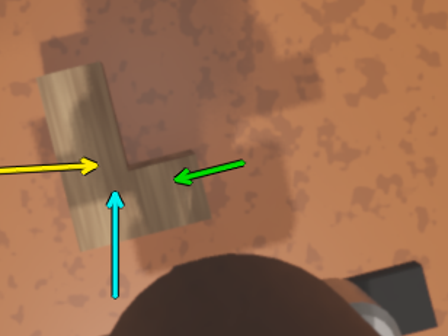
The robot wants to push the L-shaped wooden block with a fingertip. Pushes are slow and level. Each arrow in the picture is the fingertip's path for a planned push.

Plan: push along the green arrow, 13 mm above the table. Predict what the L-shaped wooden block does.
It slides, and turns clockwise by about 10° (seen from above).
